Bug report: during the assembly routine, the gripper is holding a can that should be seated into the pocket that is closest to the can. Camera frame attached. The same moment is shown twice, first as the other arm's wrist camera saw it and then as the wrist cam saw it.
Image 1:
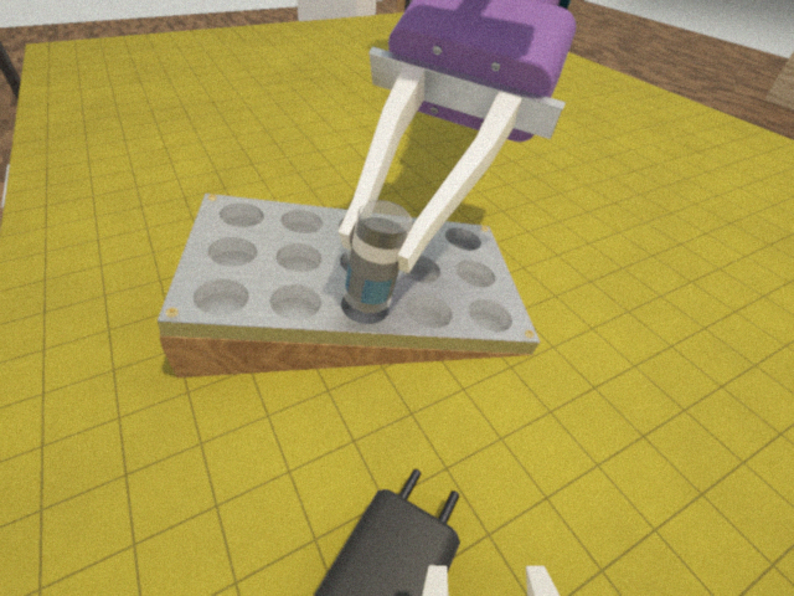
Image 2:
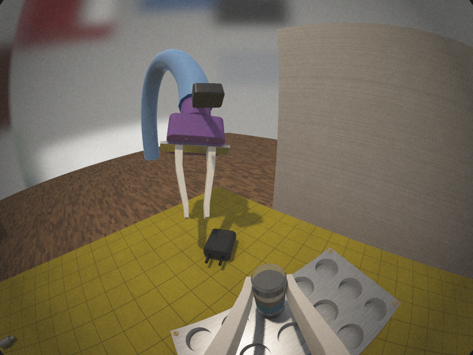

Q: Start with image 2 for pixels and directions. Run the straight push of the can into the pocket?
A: Yes. It's lined up and straight, so guide it straight in.
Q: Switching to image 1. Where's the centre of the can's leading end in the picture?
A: (366, 298)
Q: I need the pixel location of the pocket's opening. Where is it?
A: (365, 306)
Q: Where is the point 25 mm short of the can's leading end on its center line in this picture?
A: (374, 263)
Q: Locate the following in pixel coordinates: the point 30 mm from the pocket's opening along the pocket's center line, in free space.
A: (374, 265)
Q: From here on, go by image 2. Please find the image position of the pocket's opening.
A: (270, 306)
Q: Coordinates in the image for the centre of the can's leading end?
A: (270, 304)
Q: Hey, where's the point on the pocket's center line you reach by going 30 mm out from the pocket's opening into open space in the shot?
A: (269, 294)
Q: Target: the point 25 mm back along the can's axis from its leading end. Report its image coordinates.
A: (269, 294)
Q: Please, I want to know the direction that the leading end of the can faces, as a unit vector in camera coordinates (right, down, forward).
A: [0.16, 0.88, 0.45]
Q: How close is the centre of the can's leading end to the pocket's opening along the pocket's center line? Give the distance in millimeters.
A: 6.3 mm
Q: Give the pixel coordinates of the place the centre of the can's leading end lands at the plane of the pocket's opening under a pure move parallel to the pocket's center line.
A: (270, 306)
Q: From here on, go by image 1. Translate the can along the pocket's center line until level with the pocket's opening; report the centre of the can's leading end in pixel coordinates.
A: (365, 306)
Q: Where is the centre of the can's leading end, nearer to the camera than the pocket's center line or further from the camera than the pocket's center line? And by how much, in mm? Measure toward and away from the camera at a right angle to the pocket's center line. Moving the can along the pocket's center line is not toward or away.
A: 0.0 mm
